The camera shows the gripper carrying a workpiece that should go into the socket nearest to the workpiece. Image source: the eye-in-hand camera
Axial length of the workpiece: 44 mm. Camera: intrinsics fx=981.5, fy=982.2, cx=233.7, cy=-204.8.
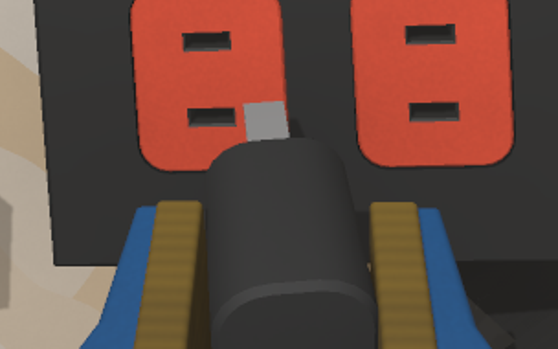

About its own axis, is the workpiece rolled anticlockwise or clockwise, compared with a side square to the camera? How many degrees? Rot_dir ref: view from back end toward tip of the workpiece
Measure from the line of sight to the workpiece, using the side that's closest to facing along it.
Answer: clockwise, 5°
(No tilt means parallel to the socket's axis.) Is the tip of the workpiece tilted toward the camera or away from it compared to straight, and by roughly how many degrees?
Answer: Toward the camera, 14°
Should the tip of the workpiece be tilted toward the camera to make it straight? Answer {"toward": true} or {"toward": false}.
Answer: {"toward": false}
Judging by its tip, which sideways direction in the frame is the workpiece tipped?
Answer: Left
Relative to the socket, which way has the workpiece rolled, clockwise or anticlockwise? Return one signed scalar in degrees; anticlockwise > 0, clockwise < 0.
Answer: -2
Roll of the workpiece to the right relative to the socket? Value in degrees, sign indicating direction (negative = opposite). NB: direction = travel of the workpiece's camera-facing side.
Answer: 2
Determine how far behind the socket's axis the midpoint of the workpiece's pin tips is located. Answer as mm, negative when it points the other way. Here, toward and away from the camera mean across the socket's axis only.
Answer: 5.4
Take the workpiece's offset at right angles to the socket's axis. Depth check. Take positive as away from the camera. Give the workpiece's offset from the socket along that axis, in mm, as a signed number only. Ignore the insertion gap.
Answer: +5.4
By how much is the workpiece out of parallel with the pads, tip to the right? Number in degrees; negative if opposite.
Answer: -7
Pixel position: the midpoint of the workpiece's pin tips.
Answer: (264,137)
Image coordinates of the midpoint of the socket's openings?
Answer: (209,79)
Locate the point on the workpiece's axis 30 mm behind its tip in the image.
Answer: (285,292)
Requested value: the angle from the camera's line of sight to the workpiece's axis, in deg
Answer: 40°
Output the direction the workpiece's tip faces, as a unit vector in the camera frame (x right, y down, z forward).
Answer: [-0.06, -0.35, 0.93]
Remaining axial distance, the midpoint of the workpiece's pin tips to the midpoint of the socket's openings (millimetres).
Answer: 4.0 mm
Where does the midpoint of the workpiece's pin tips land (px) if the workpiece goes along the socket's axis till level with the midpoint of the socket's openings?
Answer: (265,127)
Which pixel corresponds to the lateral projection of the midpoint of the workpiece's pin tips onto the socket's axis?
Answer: (206,88)
